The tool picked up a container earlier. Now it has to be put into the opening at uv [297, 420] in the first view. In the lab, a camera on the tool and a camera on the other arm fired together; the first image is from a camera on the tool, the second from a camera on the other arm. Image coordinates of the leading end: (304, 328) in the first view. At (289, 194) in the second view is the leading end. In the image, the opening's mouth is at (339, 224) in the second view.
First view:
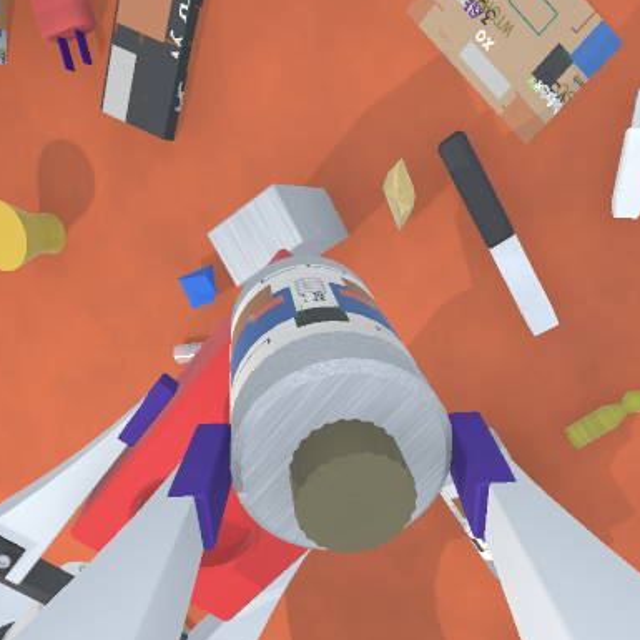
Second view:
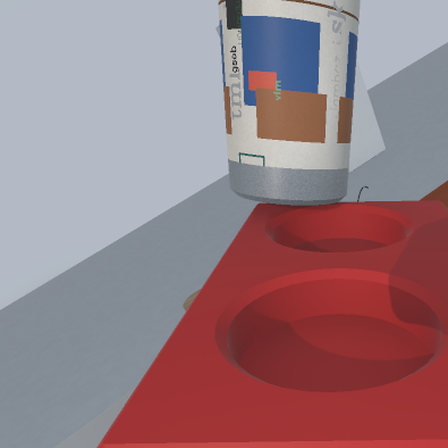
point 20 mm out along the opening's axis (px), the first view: (294, 452)
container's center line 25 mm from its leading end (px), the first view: (314, 360)
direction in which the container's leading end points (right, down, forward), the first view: [-0.15, -0.53, 0.83]
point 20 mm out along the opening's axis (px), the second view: (337, 160)
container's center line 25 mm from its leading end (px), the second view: (289, 121)
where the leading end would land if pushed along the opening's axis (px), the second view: (290, 203)
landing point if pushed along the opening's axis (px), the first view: (304, 325)
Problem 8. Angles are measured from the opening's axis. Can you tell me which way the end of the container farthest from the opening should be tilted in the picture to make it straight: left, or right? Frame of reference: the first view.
Left
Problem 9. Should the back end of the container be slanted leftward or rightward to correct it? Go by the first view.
It should be slanted leftward.
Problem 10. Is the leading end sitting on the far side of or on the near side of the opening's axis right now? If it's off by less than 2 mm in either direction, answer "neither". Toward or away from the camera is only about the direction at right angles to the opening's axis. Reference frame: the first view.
near side
